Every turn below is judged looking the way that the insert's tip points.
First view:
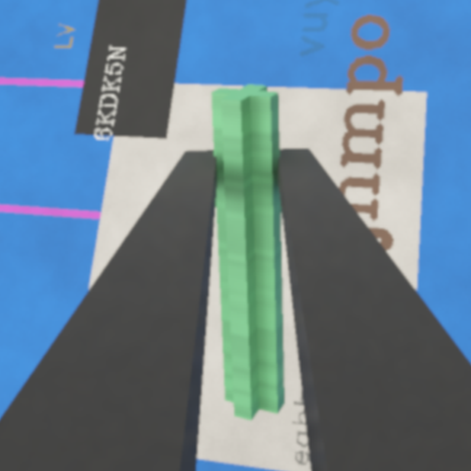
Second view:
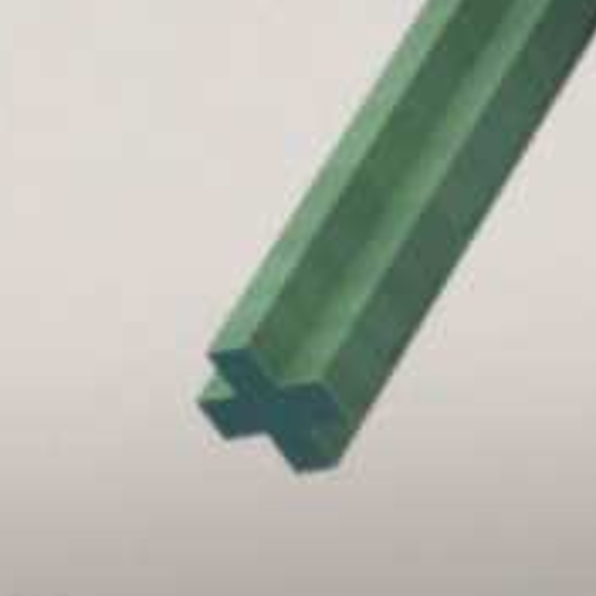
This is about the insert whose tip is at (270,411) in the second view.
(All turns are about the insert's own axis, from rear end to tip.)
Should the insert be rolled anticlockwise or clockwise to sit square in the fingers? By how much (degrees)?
25° anticlockwise
